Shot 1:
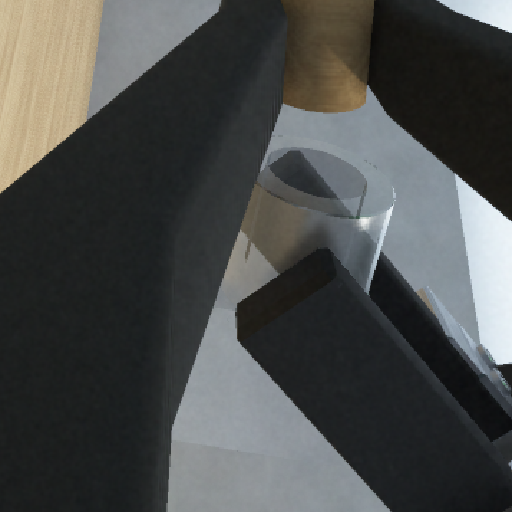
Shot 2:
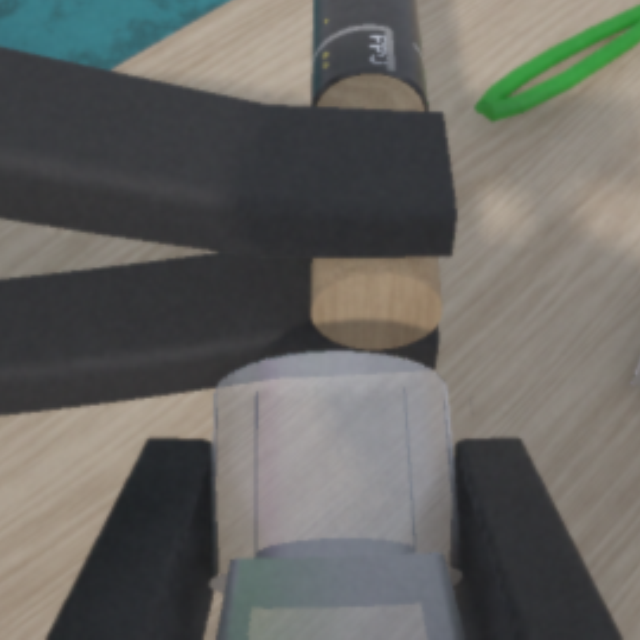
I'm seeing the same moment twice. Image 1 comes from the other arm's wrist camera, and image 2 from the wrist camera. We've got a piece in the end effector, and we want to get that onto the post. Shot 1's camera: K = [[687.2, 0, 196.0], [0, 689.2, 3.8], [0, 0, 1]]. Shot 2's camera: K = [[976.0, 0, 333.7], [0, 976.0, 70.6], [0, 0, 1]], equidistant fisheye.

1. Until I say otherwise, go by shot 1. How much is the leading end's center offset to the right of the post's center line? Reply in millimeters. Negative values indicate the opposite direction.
1
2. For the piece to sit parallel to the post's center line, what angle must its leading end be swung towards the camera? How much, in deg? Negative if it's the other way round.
0
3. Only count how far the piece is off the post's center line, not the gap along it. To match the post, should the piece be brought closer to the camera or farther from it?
Farther
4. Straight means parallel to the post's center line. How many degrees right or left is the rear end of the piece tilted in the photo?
9° left.
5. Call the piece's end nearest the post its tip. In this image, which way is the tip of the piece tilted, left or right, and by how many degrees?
Right, 9 degrees
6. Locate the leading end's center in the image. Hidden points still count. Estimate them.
(316, 171)
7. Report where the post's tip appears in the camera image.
(318, 95)
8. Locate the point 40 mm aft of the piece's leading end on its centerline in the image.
(270, 352)
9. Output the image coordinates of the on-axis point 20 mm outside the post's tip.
(311, 193)
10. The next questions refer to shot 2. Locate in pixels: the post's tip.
(377, 313)
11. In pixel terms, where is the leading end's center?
(330, 397)
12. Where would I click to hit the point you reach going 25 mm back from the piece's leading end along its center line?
(336, 597)
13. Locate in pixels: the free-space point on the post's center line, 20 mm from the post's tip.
(381, 449)
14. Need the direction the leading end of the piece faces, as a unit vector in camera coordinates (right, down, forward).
[-0.03, -0.76, 0.65]
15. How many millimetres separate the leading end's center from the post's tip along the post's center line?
12 mm
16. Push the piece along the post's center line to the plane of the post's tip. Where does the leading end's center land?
(330, 315)
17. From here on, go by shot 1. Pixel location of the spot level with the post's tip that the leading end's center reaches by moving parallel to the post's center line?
(321, 107)
